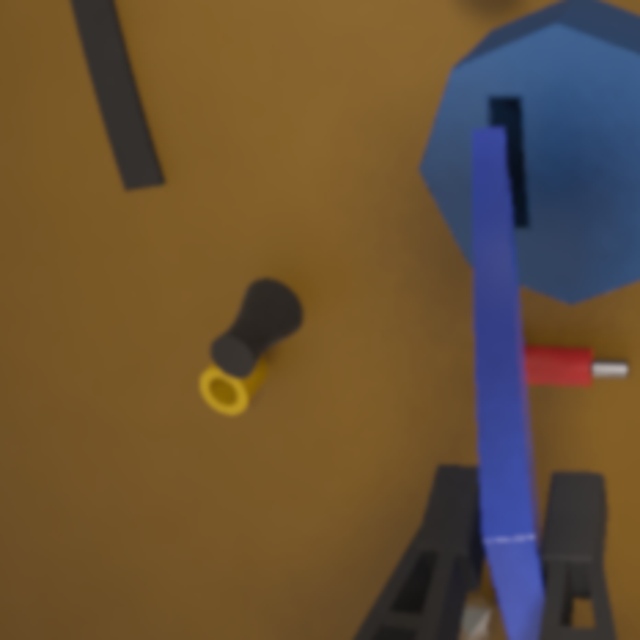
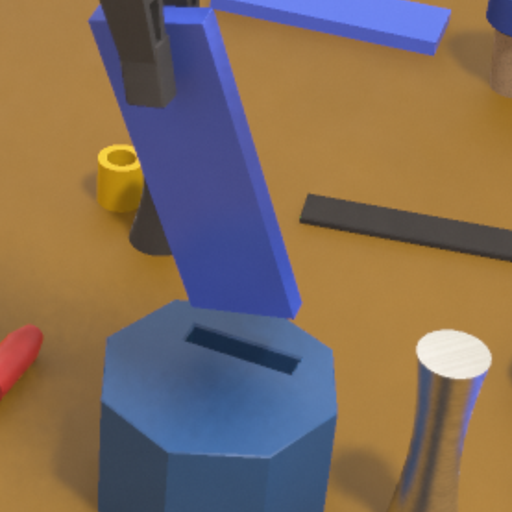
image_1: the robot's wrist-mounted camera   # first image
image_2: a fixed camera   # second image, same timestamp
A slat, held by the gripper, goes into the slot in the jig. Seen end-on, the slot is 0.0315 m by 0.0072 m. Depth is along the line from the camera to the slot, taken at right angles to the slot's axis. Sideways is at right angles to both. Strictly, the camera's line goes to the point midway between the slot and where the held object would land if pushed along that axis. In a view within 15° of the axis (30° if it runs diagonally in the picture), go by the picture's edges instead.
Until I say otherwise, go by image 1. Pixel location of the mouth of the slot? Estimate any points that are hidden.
[508, 165]

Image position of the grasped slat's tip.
[494, 189]

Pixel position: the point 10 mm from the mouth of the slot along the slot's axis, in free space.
[499, 180]

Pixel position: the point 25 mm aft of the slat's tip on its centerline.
[497, 265]

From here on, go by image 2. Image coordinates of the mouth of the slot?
[242, 348]

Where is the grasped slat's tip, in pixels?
[246, 305]

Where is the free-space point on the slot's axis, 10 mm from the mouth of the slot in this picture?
[244, 320]

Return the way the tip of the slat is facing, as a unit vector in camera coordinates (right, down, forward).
[0.26, 0.74, 0.62]

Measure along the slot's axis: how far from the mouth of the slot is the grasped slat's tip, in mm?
15.3 mm

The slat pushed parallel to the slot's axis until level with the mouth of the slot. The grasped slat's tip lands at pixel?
[242, 348]

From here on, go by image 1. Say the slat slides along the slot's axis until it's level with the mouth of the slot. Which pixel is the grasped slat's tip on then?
[508, 165]

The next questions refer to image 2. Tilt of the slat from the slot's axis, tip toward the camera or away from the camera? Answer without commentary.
Away

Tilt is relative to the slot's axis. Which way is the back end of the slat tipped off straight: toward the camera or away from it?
The back end is tipped toward the camera.

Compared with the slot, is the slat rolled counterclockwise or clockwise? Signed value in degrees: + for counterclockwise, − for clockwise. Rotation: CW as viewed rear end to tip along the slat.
-1

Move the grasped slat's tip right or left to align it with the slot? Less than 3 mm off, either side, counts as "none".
none

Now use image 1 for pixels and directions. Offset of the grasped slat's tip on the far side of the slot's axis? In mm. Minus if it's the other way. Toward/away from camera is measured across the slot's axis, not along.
-0.1
